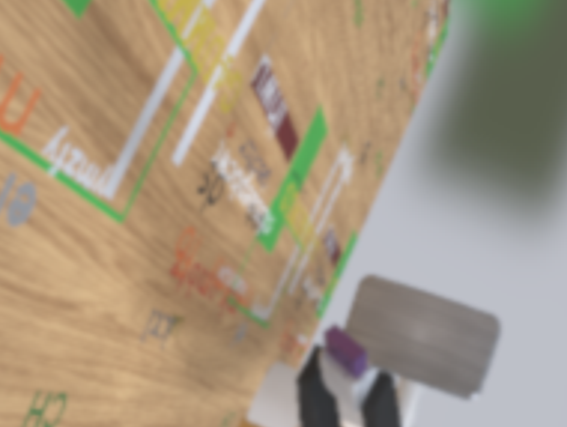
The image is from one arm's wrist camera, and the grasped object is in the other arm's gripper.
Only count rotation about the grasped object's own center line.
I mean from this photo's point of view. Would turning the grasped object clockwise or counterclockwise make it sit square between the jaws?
Counterclockwise
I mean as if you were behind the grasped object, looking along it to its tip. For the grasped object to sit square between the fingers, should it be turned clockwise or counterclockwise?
Clockwise
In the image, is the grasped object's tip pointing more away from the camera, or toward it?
Toward
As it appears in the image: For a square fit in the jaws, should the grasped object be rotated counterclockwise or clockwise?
Counterclockwise
